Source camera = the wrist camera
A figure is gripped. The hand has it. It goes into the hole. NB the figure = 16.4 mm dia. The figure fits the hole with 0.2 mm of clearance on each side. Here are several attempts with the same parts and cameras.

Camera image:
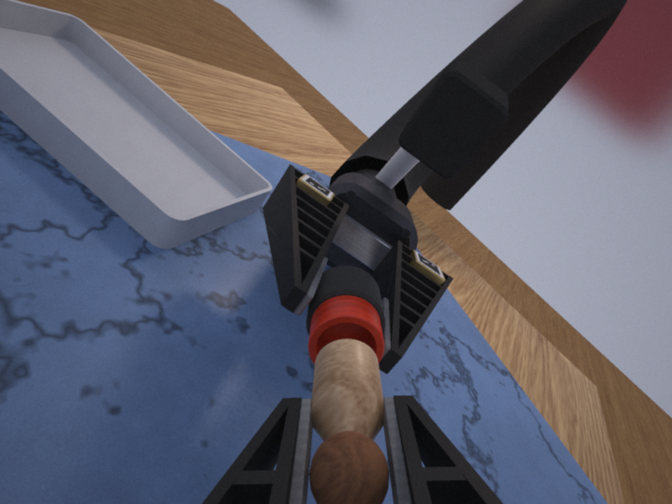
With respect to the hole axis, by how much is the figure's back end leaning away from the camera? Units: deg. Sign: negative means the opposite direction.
0.0
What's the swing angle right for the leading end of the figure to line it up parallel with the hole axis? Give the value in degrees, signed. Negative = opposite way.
0.0
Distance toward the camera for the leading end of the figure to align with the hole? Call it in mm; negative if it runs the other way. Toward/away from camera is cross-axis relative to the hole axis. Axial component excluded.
0.0

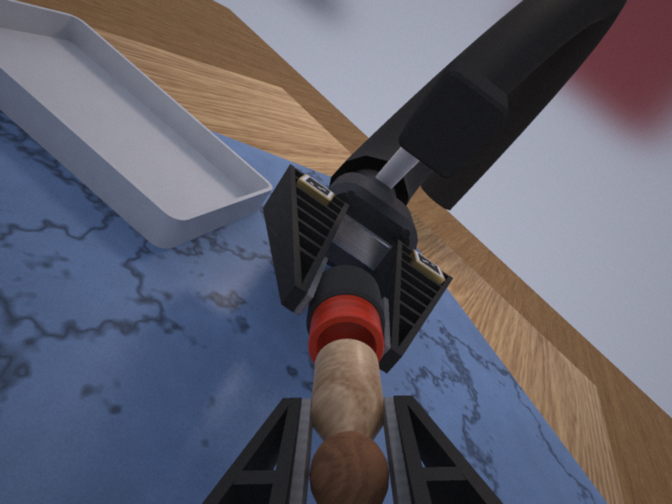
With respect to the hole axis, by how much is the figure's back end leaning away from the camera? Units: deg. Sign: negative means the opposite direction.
0.0
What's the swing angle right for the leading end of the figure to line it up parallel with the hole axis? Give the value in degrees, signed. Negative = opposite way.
0.0
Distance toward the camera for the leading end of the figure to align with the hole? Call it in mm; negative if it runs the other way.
0.0

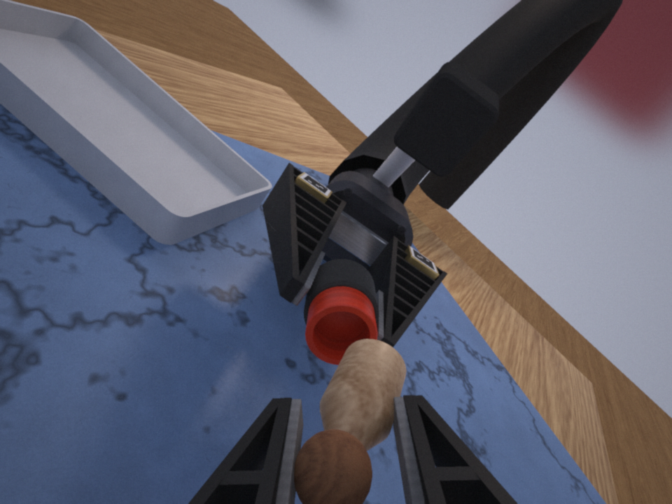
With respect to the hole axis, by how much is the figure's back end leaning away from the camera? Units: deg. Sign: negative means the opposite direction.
0.5
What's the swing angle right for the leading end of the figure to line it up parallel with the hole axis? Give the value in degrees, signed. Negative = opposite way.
-18.8
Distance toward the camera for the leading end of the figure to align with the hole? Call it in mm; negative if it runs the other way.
-0.3

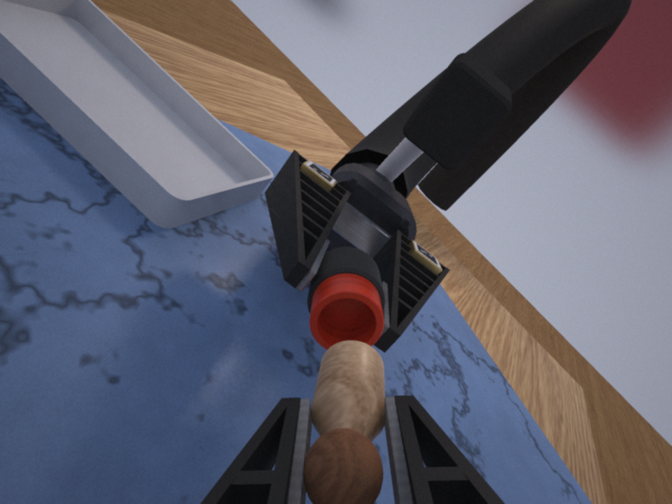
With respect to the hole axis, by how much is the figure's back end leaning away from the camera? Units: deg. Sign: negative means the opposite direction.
-2.7
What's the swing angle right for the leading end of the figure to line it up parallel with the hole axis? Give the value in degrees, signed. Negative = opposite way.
-4.5
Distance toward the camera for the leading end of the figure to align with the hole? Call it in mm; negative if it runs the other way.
5.6
